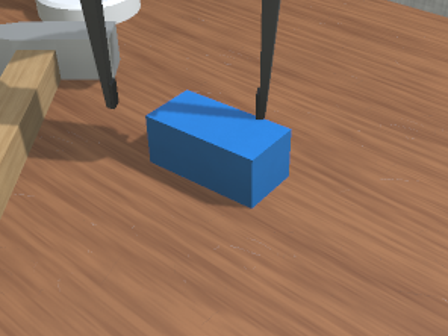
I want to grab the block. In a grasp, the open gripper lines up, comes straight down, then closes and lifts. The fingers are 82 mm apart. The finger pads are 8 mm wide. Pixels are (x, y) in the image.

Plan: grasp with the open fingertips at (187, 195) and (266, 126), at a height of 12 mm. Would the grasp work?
Yes
